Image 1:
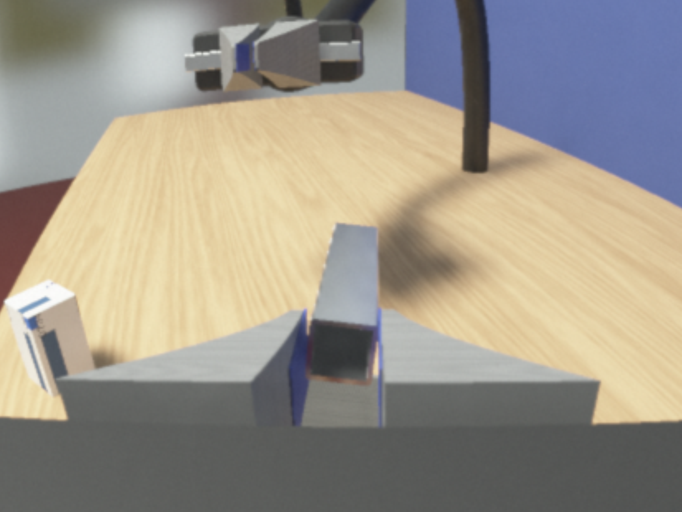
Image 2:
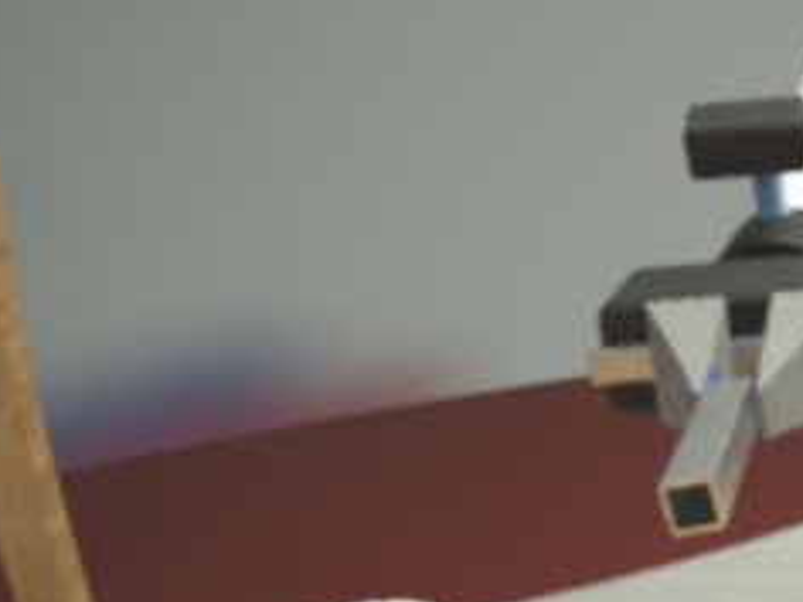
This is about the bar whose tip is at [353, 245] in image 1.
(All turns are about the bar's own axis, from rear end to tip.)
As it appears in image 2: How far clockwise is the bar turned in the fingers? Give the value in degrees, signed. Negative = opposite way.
-7.3

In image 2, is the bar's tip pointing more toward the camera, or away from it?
toward

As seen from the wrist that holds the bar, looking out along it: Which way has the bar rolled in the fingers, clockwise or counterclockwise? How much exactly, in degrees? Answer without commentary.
7.3° clockwise
